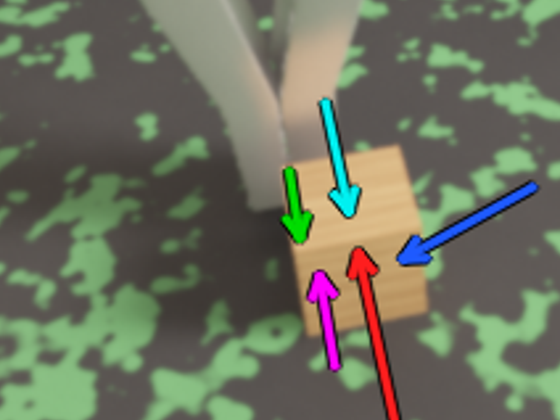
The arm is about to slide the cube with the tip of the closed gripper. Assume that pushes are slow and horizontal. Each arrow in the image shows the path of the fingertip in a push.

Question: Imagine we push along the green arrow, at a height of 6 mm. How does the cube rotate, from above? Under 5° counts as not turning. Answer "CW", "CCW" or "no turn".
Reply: CCW
